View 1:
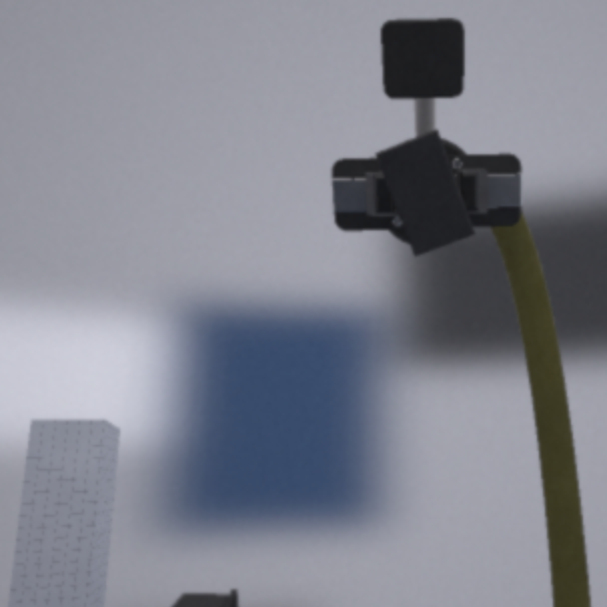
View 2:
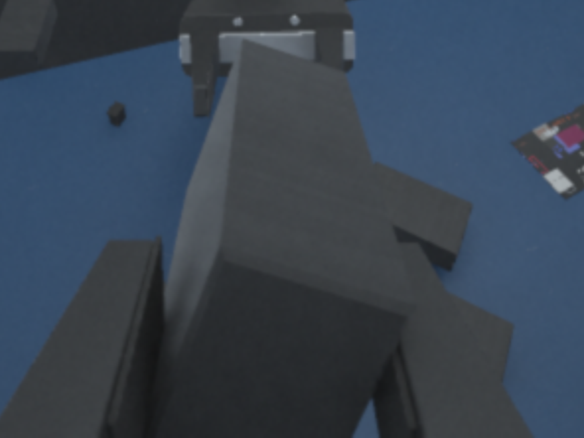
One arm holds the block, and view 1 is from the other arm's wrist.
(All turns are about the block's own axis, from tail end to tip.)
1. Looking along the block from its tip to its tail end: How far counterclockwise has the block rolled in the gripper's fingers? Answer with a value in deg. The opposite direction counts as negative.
19
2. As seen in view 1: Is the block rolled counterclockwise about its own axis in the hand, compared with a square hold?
Yes
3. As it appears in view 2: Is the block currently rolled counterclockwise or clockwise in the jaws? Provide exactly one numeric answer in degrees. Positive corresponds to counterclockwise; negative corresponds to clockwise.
-19
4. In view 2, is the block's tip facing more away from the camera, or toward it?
Away
